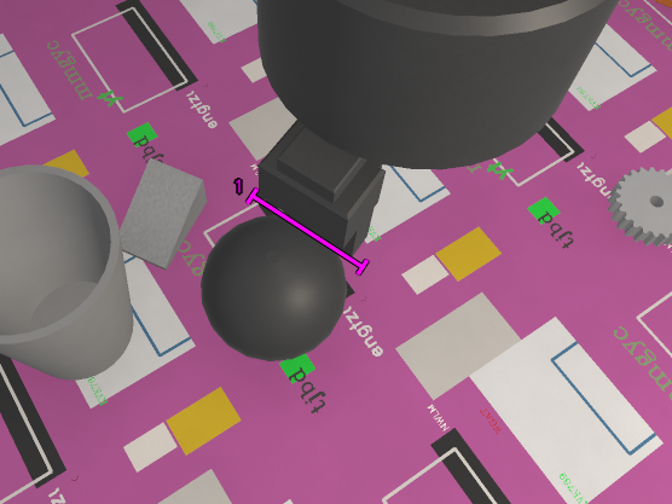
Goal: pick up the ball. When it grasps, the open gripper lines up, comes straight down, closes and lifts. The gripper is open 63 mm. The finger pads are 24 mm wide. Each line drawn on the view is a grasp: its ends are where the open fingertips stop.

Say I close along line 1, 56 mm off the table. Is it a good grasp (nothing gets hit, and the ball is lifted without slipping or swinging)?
No.
